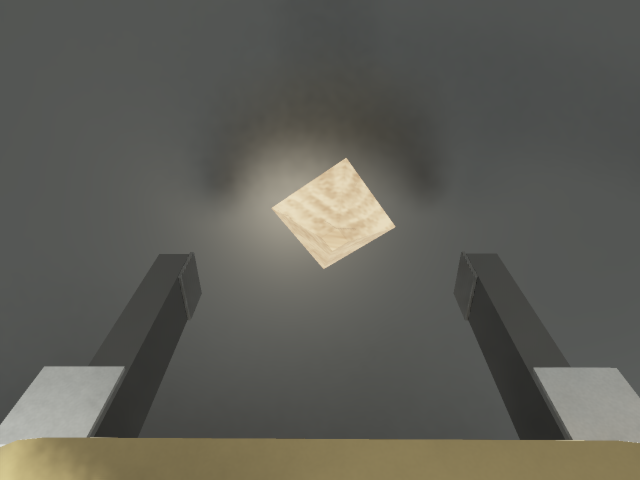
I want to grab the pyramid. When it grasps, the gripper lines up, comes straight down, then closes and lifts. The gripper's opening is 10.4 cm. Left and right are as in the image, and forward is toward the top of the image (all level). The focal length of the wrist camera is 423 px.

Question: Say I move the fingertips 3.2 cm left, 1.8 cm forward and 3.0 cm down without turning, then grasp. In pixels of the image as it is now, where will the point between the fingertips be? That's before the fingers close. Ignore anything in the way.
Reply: (255, 199)

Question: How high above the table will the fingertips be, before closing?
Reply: 1.4 cm

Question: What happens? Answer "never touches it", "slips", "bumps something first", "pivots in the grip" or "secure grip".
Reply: slips
